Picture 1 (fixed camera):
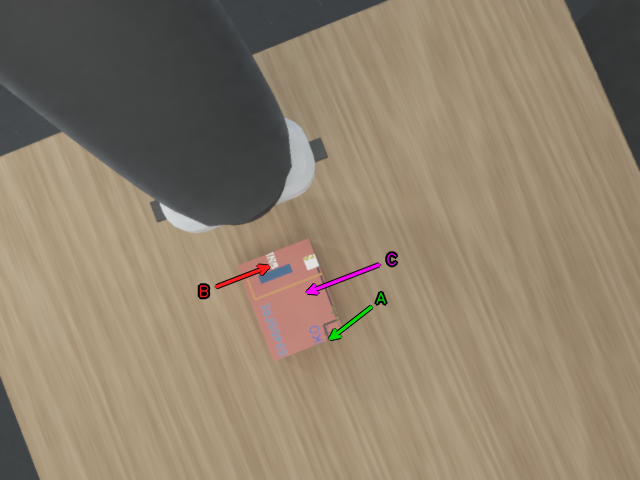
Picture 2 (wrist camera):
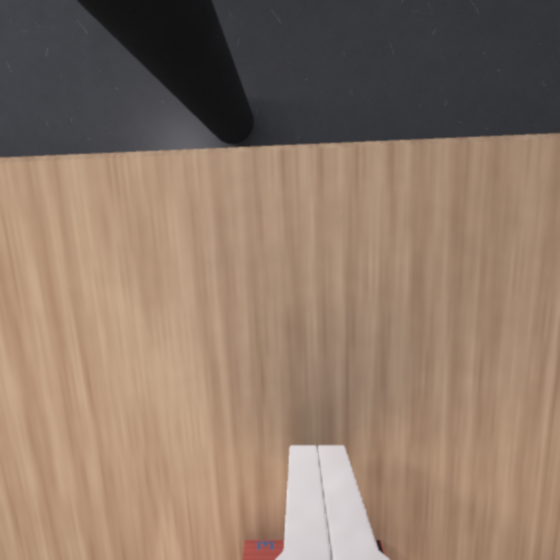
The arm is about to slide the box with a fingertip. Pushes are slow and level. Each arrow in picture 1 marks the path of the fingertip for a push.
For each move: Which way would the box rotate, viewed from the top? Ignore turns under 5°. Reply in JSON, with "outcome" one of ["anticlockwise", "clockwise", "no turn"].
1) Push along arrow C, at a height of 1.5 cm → {"outcome": "no turn"}
